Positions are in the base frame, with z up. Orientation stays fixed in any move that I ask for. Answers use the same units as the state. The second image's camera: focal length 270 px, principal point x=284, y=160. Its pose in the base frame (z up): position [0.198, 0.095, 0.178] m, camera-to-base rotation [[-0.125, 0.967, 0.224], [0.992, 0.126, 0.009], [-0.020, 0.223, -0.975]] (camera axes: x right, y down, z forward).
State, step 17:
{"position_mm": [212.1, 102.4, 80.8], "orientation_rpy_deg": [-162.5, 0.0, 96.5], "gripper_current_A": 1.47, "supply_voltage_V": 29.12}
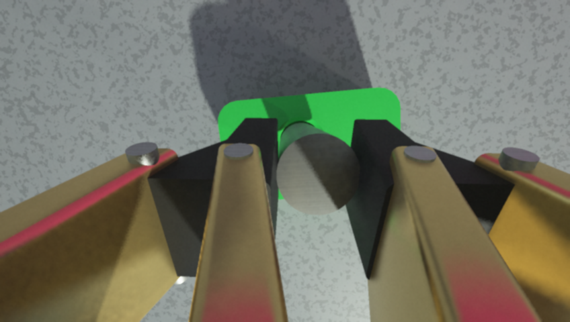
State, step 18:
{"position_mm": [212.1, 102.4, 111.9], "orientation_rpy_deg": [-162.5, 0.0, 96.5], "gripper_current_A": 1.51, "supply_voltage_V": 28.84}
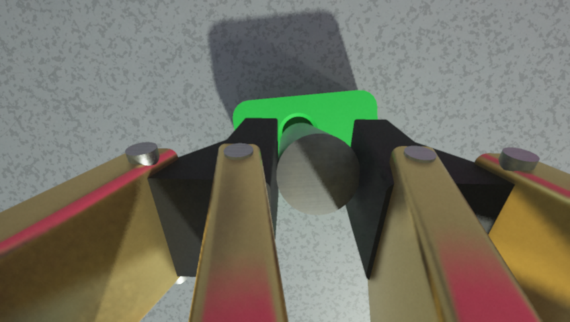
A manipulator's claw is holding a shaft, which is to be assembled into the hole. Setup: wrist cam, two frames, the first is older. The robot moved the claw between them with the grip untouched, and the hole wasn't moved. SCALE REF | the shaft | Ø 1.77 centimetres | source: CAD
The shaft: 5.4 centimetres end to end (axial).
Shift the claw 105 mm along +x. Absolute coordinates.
[317.1, 102.4, 111.9]
